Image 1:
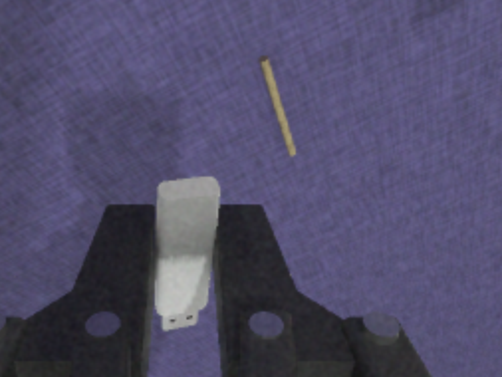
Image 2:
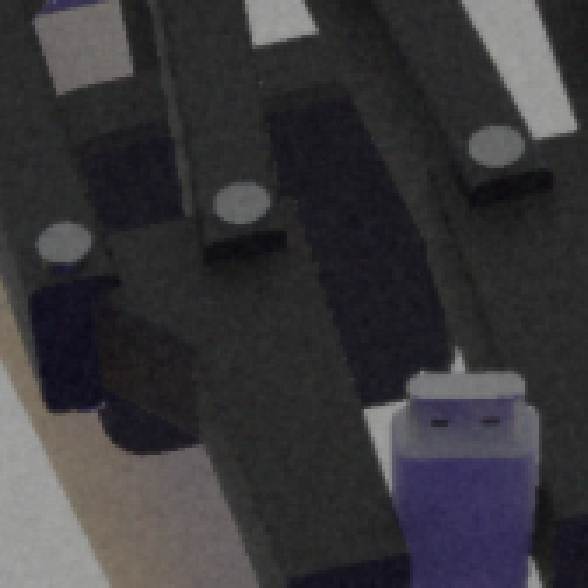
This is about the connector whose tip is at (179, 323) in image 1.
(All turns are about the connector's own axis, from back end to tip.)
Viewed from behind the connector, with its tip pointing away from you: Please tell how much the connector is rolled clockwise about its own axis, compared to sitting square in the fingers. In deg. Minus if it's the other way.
-15
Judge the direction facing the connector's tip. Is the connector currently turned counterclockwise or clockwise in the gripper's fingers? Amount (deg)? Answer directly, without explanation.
15 deg clockwise
